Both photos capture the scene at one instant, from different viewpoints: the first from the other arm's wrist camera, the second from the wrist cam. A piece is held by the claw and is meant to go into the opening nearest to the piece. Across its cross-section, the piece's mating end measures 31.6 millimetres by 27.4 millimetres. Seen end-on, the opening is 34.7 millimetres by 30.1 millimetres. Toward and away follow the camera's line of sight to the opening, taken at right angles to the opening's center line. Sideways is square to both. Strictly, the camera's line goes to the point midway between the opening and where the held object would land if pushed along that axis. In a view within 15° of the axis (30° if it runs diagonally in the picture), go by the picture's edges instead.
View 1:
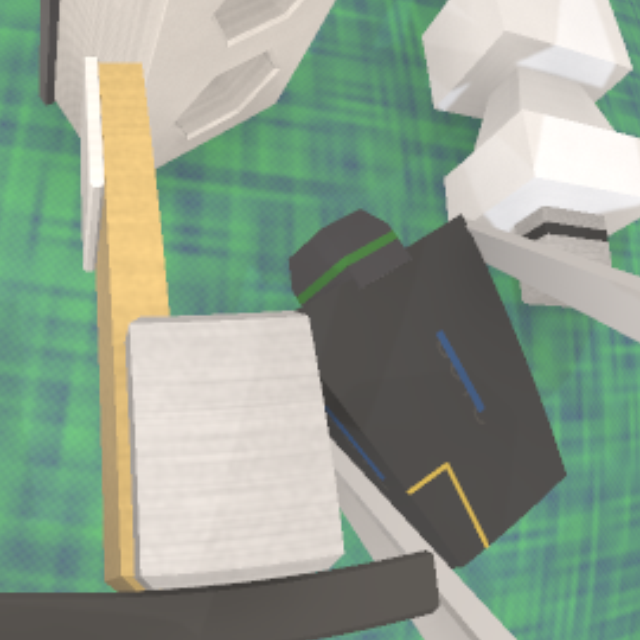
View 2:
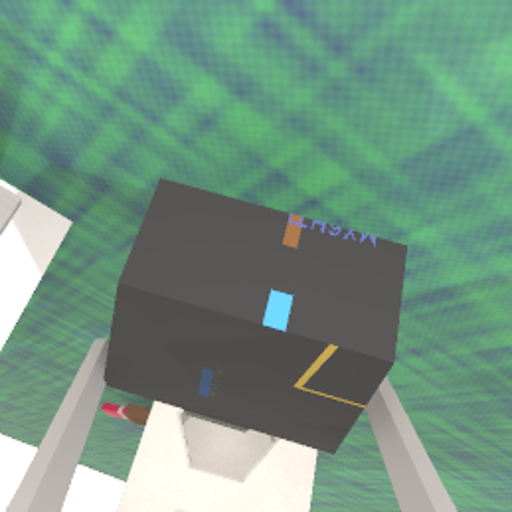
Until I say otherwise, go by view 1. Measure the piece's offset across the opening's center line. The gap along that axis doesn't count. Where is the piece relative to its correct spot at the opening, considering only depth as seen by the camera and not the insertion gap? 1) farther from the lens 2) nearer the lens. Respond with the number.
1
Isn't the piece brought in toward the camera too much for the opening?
No
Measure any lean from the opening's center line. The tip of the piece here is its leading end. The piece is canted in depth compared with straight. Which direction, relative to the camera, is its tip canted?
Away from the camera
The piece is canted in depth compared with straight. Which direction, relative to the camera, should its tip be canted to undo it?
Toward the camera
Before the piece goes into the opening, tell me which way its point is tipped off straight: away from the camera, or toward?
Away
